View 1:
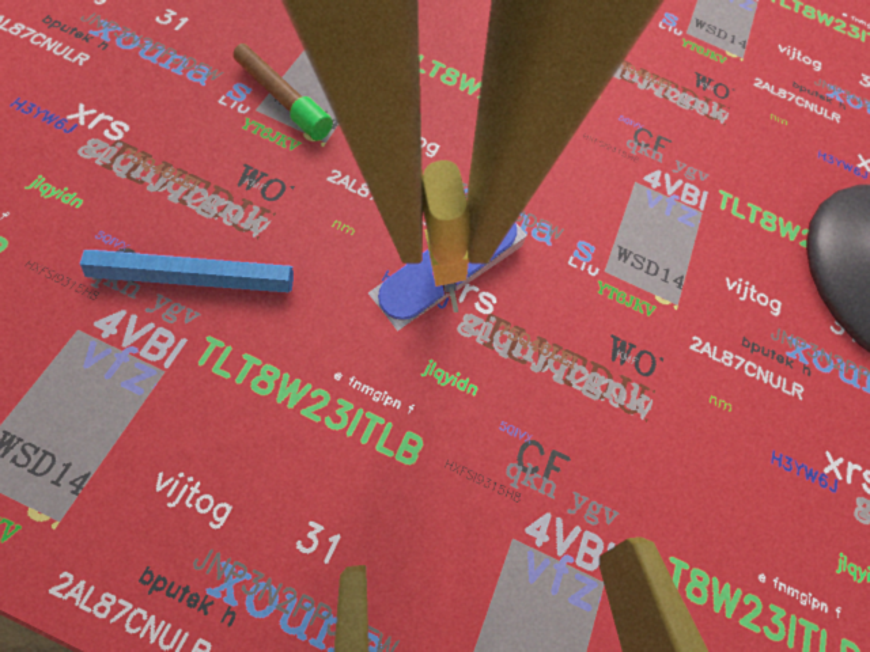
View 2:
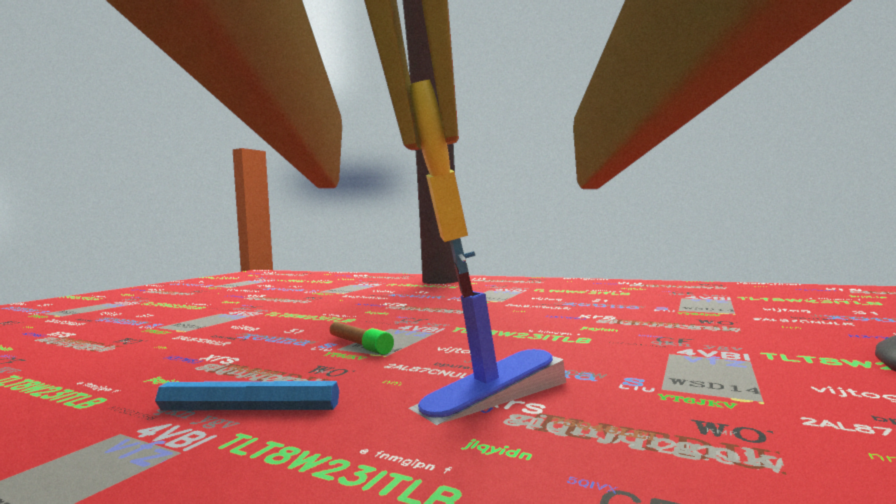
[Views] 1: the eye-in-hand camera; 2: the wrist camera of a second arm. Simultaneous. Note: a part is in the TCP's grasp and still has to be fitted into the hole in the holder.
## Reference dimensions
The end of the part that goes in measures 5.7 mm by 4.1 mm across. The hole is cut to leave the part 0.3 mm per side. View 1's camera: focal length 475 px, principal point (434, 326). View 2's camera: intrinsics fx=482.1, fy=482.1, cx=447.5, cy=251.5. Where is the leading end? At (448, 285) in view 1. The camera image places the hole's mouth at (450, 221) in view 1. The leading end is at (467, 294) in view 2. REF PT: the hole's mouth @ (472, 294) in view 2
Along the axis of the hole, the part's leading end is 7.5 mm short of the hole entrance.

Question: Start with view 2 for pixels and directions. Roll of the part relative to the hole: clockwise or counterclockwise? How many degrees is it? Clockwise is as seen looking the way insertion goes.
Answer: 26 deg clockwise
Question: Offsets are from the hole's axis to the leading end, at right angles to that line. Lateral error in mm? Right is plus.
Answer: -2.3 mm
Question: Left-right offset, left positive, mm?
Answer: 2.3 mm
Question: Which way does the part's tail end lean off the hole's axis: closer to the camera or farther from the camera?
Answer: closer
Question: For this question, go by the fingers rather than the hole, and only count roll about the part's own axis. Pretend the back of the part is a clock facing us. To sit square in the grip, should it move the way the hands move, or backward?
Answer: It should move the way the hands move, 12°.
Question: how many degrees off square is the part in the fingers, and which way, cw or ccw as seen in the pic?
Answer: 12° ccw
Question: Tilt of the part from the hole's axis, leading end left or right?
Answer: right
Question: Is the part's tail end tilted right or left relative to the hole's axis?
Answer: left
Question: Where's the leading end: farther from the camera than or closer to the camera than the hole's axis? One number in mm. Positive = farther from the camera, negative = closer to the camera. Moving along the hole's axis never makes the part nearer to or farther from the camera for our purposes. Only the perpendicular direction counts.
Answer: -27.9
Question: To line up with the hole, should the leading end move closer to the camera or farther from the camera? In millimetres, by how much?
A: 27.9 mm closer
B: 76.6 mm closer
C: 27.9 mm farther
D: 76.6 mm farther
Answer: C
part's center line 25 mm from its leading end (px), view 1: (447, 267)
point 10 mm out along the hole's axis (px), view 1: (451, 208)
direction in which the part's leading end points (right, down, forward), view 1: [0.04, 0.13, 0.99]
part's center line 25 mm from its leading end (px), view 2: (453, 233)
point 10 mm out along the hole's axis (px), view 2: (469, 272)
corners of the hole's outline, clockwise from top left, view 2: (464, 294), (472, 291), (481, 293), (472, 296)
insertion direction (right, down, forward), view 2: [0.17, 0.97, 0.16]
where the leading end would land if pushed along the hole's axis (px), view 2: (470, 312)
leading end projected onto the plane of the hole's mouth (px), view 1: (447, 292)
